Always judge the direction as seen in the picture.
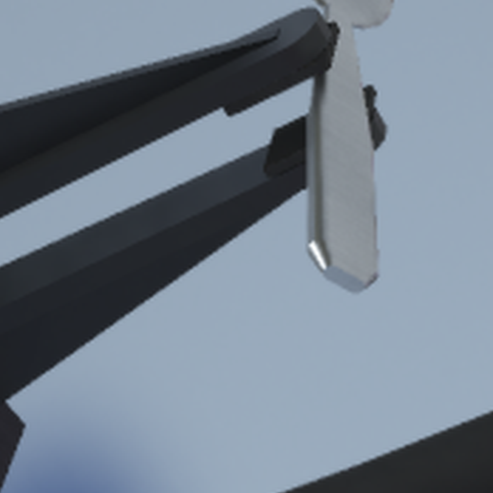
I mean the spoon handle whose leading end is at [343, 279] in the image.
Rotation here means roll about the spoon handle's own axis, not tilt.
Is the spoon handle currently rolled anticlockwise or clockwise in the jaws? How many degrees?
anticlockwise, 24°
